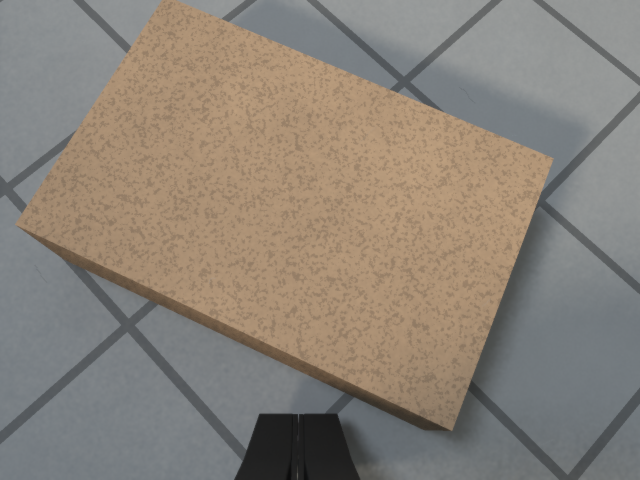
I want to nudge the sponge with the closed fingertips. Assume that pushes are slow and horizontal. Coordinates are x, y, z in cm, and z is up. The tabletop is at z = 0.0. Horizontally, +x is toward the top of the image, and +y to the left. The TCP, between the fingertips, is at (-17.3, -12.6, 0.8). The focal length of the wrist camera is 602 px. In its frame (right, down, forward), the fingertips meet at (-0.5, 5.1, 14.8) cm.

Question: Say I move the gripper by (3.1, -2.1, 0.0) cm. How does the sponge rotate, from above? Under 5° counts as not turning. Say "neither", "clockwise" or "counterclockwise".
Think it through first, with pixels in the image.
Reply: The push goes from (298, 446) to (378, 319).
In the image, it goes mostly up.
The center of mass is at (293, 212). Projected to the push's height, it's at (294, 220).
The push's line passes right of the center of mass.
Pushing up, right of the center of mass, turns it counterclockwise.
Answer: counterclockwise
